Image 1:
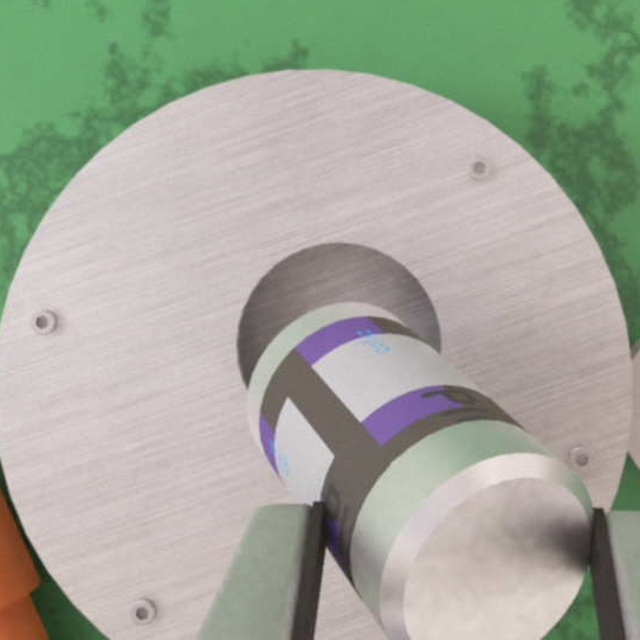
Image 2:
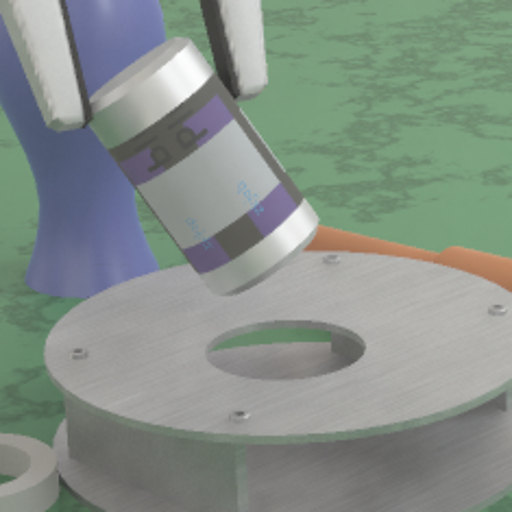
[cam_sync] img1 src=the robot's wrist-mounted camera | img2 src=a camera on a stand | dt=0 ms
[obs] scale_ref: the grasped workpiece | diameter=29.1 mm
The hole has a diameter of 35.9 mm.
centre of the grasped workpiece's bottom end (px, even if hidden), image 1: [332, 384]
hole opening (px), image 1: [338, 345]
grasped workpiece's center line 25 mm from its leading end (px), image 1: [399, 460]
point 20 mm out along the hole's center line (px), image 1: [326, 358]
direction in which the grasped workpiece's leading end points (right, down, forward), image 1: [-0.45, -0.29, 0.85]
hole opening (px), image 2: [285, 349]
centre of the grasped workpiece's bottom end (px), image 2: [270, 262]
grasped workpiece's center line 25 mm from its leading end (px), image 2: [204, 172]
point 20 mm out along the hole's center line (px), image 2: [281, 265]
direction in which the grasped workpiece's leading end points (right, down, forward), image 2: [0.59, 0.79, 0.16]
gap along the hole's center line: 19.5 mm
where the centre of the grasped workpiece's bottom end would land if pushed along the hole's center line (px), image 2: [273, 344]
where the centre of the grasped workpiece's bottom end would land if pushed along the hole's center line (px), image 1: [343, 368]

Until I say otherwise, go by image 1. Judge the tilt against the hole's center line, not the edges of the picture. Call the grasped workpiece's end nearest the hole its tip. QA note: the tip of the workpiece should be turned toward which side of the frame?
Right

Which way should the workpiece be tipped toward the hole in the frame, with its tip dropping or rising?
dropping

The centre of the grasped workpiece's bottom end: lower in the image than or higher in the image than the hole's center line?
lower

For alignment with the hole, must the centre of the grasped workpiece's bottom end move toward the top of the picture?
yes
